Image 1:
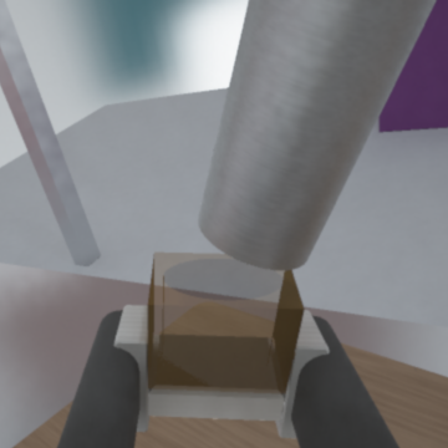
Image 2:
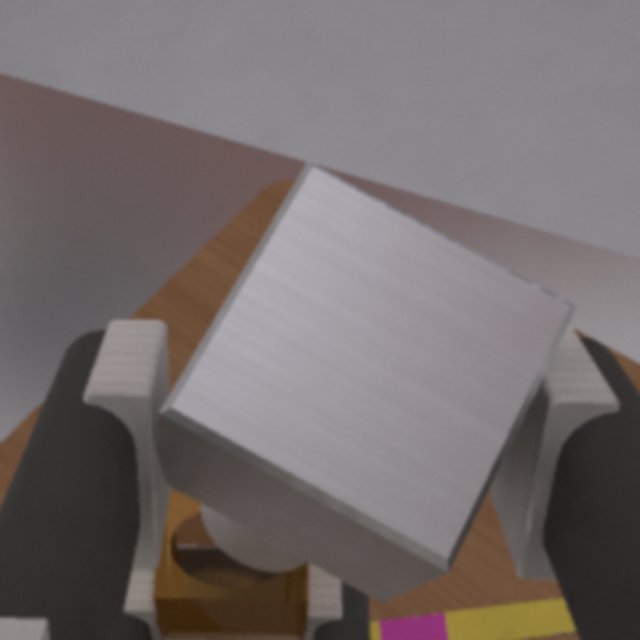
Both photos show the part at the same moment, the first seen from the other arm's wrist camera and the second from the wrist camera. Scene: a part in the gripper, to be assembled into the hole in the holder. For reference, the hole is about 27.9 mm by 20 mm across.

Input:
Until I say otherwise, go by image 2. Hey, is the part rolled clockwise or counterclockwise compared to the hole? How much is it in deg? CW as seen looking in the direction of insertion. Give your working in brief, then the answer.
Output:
Across its leading end, its midline runs from (205, 495) to (311, 553)
Matched to the hole, that would run from (198, 520) to (318, 528)
So it's rolled about 26° clockwise
=> 26° clockwise
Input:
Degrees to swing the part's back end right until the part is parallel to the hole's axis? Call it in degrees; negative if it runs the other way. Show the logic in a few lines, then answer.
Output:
Leading end at (258, 524)
50 mm back along its center line: (299, 466)
If it were straight, that would be at (260, 386)
The difference has a component of 36.9 px right
At about 6.03 px/mm, that's 36.9 / 6.03 = 6.1 mm
Its back end leans asin(6.1 / 50) = 7° that way, so its leading end points left
=> -7
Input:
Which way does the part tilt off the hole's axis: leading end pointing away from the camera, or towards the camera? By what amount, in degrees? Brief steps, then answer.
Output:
Leading end at (258, 524)
50 mm back along its center line: (299, 466)
If it were straight, that would be at (260, 386)
The difference has a component of 71.8 px towards the camera
At about 5.05 px/mm, that's 71.8 / 5.05 = 14.2 mm
Its back end leans asin(14.2 / 50) = 16° that way, so its leading end points away from the camera
=> 16° away
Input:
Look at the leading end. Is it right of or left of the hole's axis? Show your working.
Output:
Leading end at (258, 524), hole at (232, 545)
Gap along the axis ≈ 10.5 mm
Pushed straight in, it lands at (258, 546)
Its miss has a component of 25.8 px right
Scale that way ≈ 4.53 px/mm
Offset = 25.8 / 4.53 = 5.7 mm
=> right
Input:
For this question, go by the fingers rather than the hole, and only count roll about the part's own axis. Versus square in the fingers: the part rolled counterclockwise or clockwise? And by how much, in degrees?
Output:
27° clockwise
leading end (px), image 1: (252, 235)
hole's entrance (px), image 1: (222, 278)
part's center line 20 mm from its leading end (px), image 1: (282, 151)
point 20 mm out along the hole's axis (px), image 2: (230, 502)
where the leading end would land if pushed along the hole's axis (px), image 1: (247, 278)
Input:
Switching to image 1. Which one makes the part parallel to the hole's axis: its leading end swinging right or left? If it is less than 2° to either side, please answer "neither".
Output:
right
